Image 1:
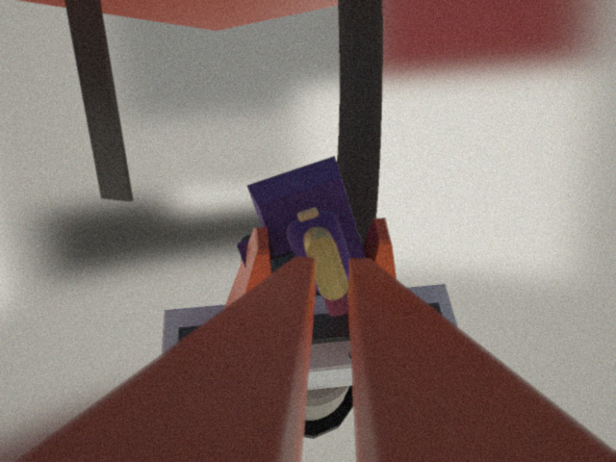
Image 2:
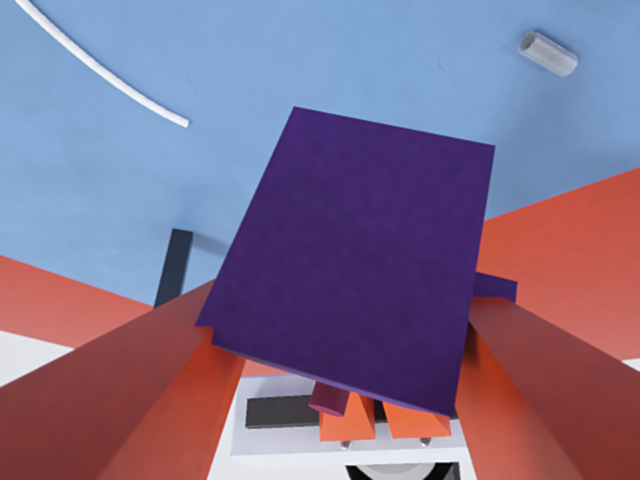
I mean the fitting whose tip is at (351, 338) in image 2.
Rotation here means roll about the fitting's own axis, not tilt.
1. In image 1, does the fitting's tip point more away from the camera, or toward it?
Toward

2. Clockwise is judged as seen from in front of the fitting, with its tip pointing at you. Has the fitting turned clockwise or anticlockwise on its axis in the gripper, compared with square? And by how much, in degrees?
Anticlockwise, 15 degrees
